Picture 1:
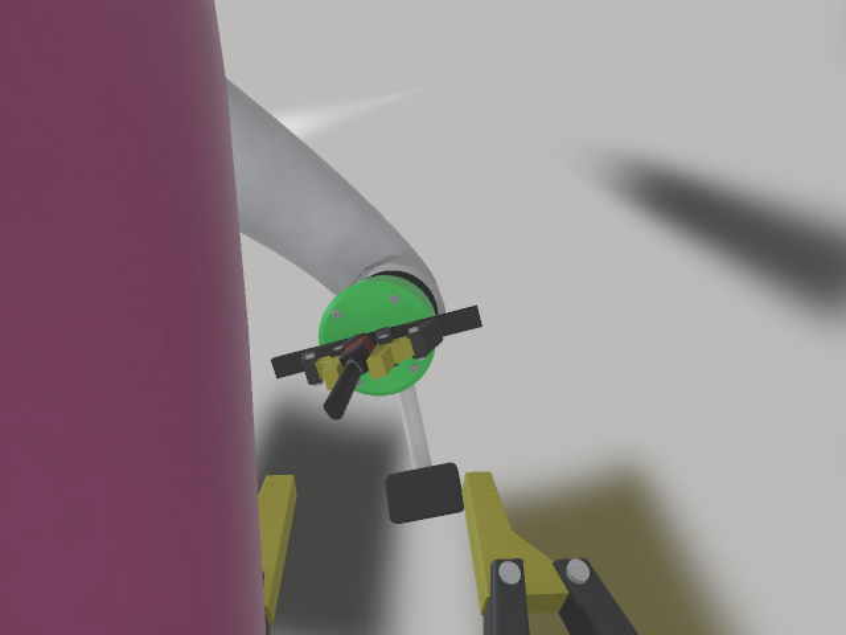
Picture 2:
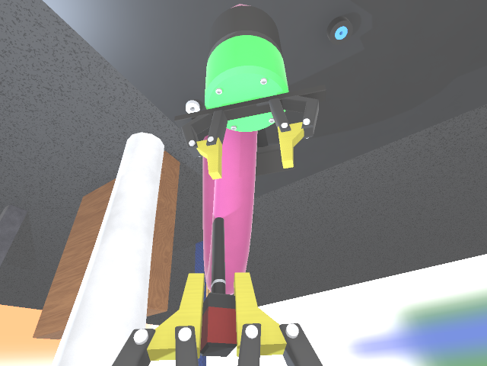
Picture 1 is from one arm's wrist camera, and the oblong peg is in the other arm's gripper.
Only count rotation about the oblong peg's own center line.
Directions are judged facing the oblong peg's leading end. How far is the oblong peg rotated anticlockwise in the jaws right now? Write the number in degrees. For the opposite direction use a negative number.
+16.9
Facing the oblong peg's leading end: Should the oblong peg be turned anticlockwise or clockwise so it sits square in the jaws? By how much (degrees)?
clockwise, 16.9 deg
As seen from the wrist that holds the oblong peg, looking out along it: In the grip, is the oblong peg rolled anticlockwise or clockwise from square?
clockwise
